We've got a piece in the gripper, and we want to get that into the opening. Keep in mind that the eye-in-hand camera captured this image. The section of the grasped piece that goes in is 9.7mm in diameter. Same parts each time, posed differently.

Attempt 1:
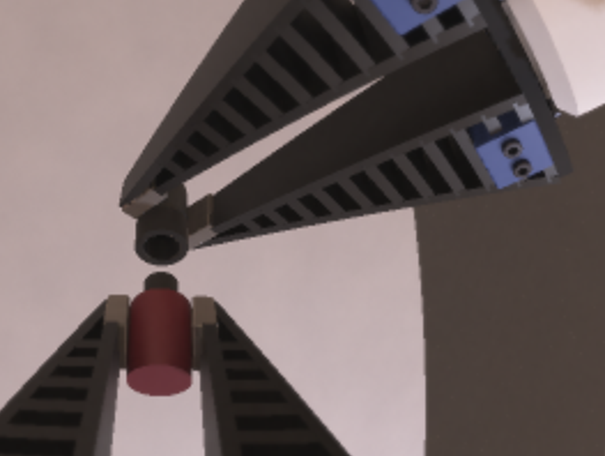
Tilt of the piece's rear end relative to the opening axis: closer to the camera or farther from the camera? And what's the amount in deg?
0.0°
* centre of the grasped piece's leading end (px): (161, 282)

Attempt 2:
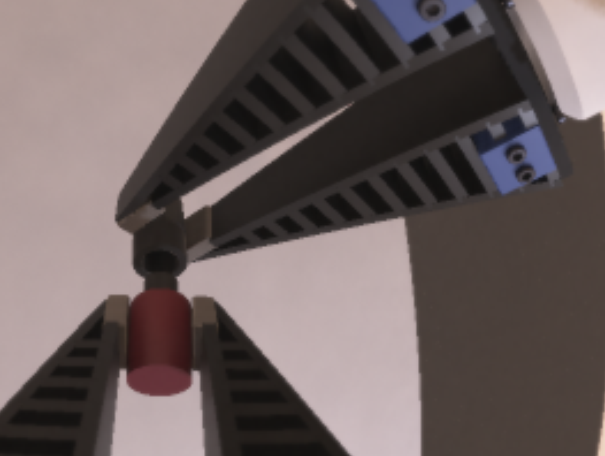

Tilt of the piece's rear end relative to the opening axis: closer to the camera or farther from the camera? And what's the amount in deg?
0.3° farther
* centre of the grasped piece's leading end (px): (161, 282)
